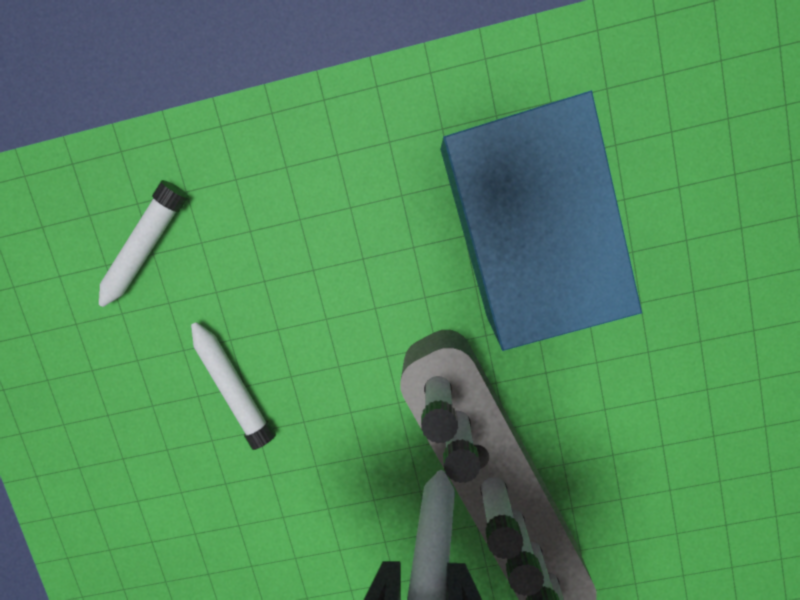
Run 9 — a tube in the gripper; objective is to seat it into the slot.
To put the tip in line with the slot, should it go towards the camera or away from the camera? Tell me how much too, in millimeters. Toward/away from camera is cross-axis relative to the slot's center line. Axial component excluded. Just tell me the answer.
away, 12.6 mm

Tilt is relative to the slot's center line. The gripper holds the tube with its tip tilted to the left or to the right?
The tip is tilted to the right.

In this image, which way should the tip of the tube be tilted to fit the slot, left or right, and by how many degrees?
Left, 7 degrees

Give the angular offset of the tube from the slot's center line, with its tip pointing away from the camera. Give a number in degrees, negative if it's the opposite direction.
-10

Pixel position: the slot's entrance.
[475, 457]

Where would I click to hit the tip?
[441, 473]

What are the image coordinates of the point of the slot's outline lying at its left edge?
[461, 458]

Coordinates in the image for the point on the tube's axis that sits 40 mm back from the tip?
[428, 579]

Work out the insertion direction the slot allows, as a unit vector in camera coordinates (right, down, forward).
[0.04, -0.19, 0.98]

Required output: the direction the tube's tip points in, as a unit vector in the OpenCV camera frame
[0.14, -0.37, 0.92]

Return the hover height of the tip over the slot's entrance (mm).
32.8 mm

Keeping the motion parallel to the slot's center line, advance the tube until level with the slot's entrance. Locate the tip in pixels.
[439, 429]

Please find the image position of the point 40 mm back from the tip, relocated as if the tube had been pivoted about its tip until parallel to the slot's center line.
[444, 555]
